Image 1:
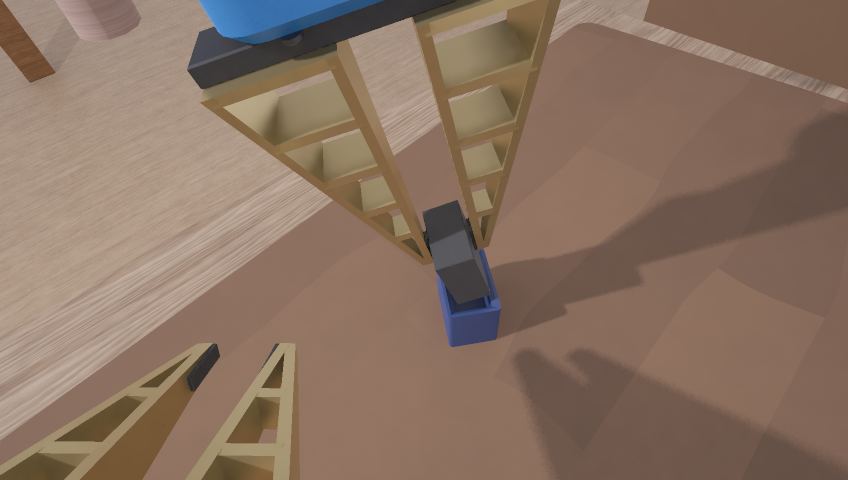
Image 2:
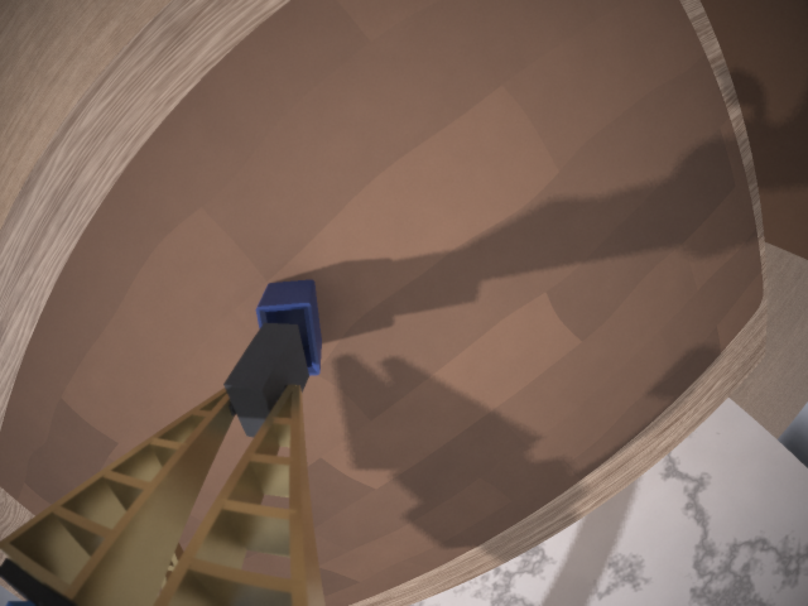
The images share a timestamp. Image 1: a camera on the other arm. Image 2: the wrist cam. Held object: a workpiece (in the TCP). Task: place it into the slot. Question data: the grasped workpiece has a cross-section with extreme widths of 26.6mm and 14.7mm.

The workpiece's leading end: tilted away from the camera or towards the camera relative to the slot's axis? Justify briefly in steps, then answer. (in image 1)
Leading end at (467, 272)
30 mm back along its center line: (450, 241)
If it were straight, that would be at (468, 228)
The difference has a component of 11.6 px towards the camera
At about 1.99 px/mm, that's 11.6 / 1.99 = 5.8 mm
Its rear end leans asin(5.8 / 30) = 11° that way, so its leading end points away from the camera
Answer: away
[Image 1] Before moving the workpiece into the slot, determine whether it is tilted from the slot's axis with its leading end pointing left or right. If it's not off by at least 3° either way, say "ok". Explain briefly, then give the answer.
Leading end at (467, 272)
30 mm back along its center line: (450, 241)
If it were straight, that would be at (468, 228)
The difference has a component of 17.2 px left
At about 2.59 px/mm, that's 17.2 / 2.59 = 6.6 mm
Its rear end leans asin(6.6 / 30) = 13° that way, so its leading end points right
Answer: right
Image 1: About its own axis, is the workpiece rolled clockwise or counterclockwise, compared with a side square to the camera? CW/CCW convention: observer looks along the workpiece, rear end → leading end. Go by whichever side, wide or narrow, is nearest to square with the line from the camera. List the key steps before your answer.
Across its leading end, its midline runs from (451, 277) to (483, 267)
Square to the camera, that would run from (452, 280) to (482, 264)
So it's rolled about 12° clockwise
Answer: clockwise
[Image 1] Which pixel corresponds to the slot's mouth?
(466, 280)
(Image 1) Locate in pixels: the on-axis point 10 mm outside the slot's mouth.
(467, 267)
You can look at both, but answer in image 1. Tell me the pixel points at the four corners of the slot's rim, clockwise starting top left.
(443, 258), (477, 253), (492, 304), (455, 310)
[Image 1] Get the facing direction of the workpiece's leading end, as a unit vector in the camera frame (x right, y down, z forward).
[0.29, 0.46, 0.84]
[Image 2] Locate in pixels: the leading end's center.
(287, 349)
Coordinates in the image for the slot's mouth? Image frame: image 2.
(288, 342)
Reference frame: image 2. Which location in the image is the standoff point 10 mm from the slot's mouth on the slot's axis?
(286, 354)
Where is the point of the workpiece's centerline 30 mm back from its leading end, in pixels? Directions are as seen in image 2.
(259, 402)
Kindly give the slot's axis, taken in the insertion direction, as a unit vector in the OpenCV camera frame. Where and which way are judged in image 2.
[-0.16, -0.39, 0.91]
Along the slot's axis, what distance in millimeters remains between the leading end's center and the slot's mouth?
6.1 mm
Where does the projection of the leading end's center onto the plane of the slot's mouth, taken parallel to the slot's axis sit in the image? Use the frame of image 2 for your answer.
(289, 342)
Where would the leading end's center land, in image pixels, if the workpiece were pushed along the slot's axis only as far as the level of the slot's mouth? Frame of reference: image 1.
(467, 280)
